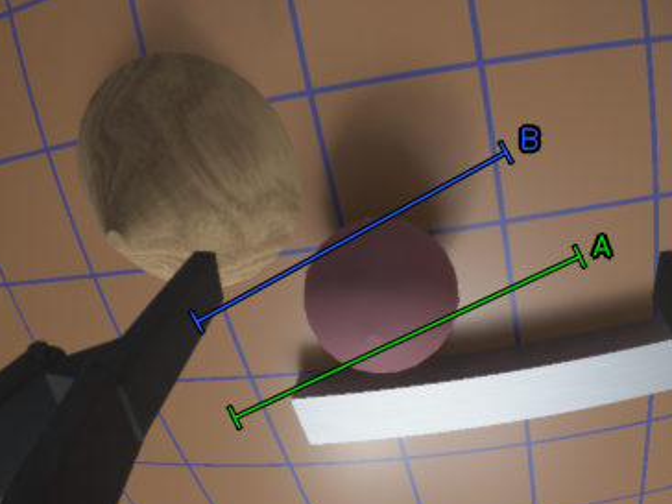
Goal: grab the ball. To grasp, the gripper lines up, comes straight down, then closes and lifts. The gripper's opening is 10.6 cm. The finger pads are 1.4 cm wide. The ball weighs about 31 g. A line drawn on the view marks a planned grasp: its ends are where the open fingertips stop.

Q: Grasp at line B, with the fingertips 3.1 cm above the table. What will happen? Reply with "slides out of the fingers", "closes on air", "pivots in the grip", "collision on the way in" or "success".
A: slides out of the fingers
